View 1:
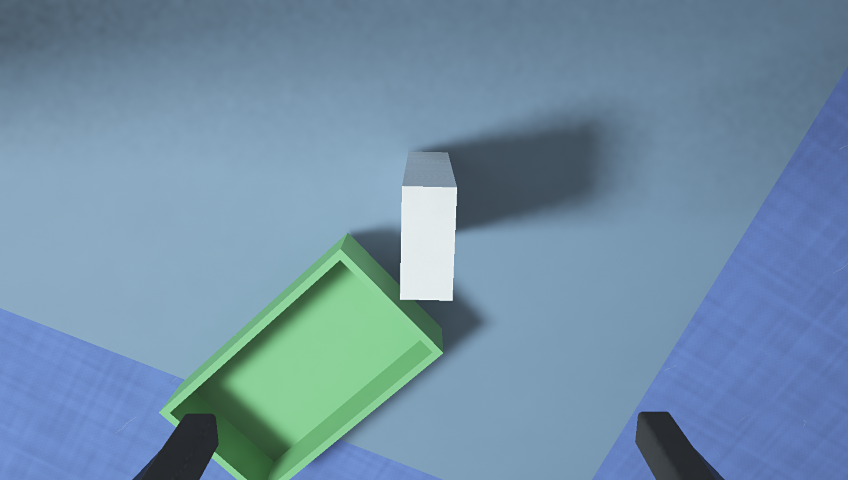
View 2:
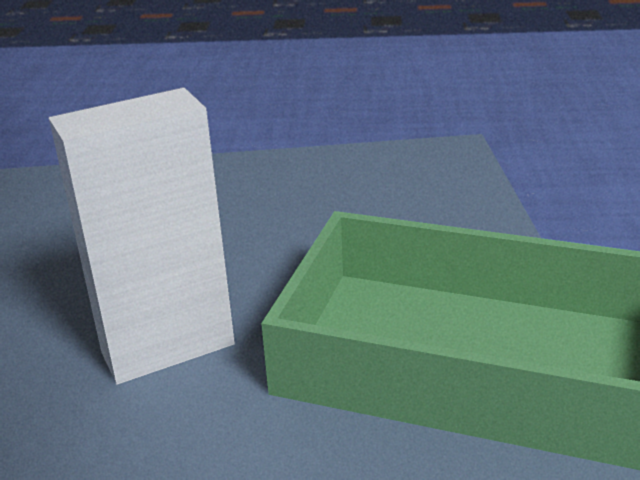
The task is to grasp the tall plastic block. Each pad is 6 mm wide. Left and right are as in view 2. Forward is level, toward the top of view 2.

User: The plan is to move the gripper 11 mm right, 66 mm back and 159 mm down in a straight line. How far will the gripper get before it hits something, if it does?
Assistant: About 107 mm
